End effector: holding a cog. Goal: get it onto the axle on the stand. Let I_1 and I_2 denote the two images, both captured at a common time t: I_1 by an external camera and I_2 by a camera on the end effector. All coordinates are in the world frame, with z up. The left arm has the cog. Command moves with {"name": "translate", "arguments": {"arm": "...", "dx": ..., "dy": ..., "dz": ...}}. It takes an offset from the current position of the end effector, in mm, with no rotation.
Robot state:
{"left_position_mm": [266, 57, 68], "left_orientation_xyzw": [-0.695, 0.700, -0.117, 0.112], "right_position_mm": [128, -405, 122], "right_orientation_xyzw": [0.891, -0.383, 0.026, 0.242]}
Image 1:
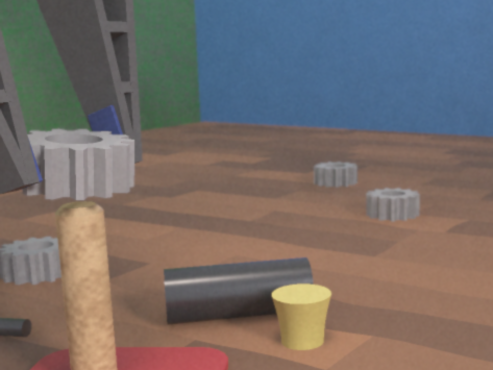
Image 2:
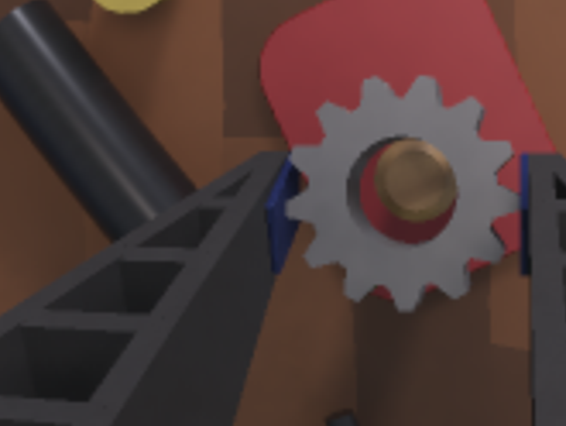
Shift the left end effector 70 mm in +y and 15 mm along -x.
{"name": "translate", "arguments": {"arm": "left", "dx": -15, "dy": 70, "dz": 0}}
